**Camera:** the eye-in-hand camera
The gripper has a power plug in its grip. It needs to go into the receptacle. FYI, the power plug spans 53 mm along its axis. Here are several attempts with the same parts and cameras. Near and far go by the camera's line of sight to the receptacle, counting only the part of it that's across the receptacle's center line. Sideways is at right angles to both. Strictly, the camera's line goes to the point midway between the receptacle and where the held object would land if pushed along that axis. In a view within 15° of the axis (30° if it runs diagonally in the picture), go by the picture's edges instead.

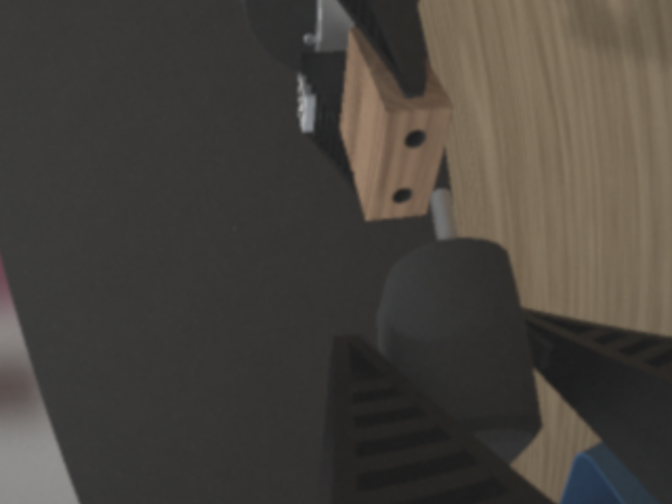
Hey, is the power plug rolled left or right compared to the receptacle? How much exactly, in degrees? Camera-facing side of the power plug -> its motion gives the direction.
left, 2.4°

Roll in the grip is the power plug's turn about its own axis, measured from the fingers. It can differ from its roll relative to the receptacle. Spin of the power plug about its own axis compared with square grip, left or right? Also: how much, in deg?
left, 11.3°

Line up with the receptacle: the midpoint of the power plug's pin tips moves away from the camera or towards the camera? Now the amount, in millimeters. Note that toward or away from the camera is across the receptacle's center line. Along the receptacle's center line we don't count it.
away, 6 mm

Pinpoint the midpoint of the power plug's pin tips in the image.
[431, 225]

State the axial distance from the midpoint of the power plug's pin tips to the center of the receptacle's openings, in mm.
24 mm

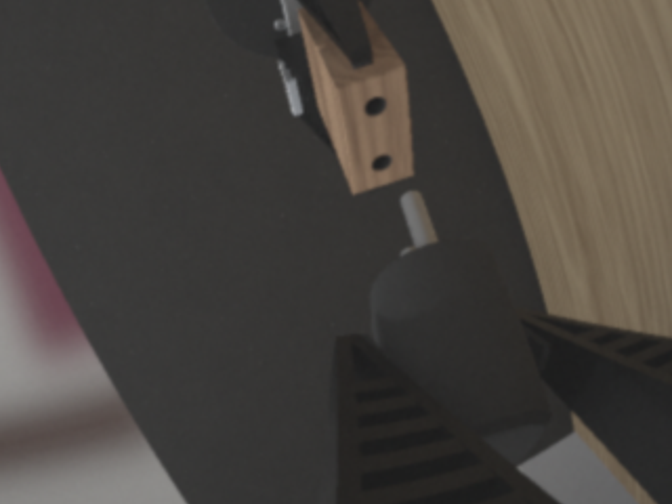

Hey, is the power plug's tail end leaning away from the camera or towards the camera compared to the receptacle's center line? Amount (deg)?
away, 0.2°

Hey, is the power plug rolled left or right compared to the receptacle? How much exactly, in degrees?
right, 1.3°

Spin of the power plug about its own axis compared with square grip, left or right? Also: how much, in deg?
left, 20.3°

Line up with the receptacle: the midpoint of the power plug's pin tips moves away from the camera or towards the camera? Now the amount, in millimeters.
0 mm

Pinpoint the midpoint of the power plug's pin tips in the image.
[409, 225]

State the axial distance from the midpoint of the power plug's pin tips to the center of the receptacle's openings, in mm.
29 mm

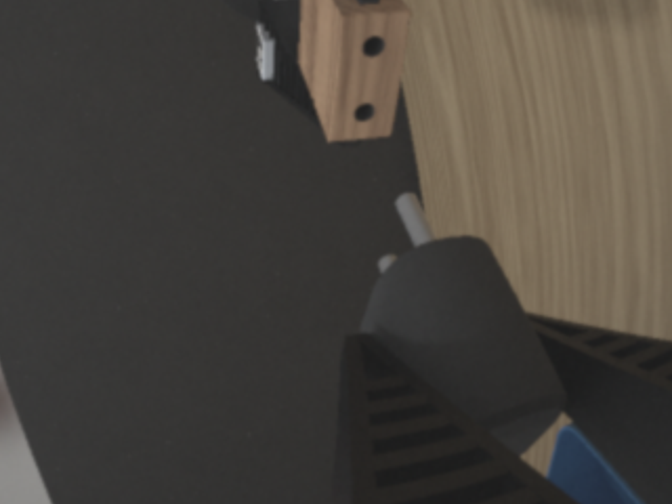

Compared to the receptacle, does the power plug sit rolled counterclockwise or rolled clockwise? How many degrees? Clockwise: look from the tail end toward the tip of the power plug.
clockwise, 0.3°

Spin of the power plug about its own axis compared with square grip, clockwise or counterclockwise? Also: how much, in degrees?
counterclockwise, 7.0°

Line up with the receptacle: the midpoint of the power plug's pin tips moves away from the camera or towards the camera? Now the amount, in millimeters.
towards, 13 mm

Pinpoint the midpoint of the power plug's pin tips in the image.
[395, 231]

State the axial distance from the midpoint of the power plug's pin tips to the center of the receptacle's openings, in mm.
35 mm

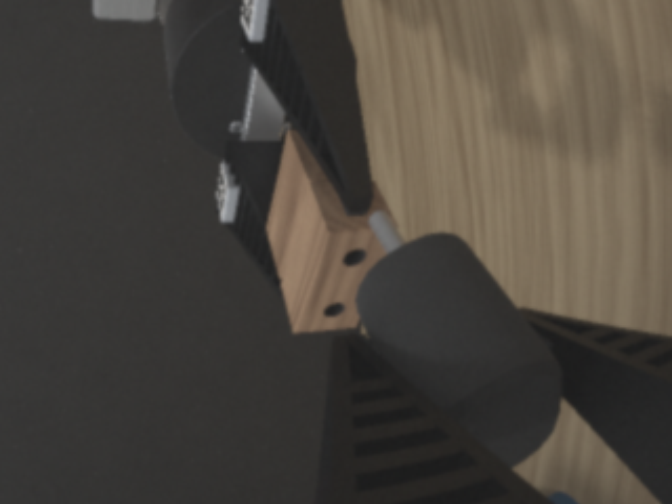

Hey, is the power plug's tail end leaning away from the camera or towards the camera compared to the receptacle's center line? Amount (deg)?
towards, 6.6°

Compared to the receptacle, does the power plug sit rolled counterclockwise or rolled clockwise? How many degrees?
counterclockwise, 29.9°

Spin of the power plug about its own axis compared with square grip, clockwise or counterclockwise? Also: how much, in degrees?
counterclockwise, 29.9°

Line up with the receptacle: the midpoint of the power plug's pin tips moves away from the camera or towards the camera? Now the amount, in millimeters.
away, 12 mm

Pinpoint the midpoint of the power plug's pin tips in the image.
[388, 248]

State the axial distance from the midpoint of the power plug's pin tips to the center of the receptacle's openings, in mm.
5 mm

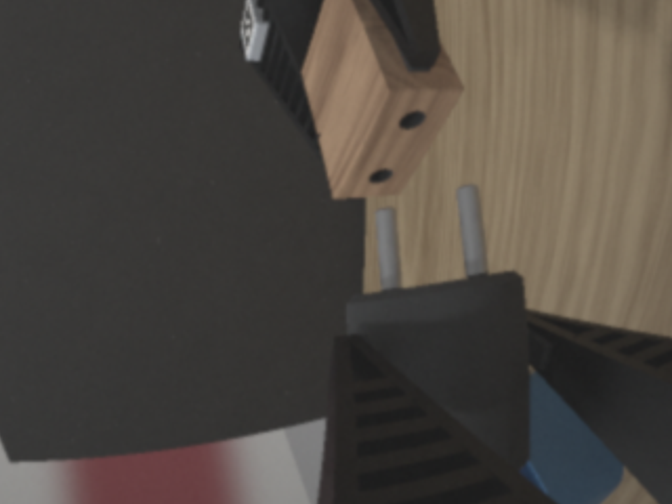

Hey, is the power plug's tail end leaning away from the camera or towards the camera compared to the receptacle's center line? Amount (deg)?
away, 18.0°

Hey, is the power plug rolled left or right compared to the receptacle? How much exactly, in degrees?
right, 29.1°

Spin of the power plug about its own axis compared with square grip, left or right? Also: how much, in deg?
right, 29.1°

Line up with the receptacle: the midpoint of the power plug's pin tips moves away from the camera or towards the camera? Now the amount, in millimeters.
away, 3 mm

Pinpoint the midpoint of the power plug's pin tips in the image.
[424, 198]

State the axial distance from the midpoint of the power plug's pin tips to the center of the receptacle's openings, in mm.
15 mm
